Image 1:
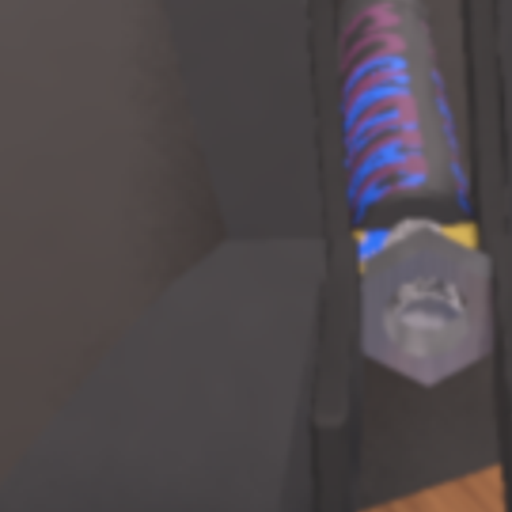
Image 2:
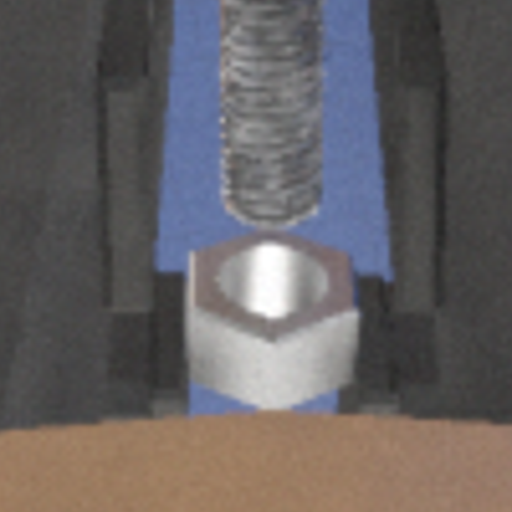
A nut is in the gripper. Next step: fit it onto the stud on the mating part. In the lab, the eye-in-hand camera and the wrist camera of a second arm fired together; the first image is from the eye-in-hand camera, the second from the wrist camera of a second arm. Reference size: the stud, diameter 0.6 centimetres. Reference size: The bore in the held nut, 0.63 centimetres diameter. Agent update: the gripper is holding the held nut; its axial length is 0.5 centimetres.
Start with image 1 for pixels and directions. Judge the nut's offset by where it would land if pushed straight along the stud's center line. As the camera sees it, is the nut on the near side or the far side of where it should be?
the near side
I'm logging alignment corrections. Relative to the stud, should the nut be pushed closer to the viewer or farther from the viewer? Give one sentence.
It should be pushed farther from the viewer.
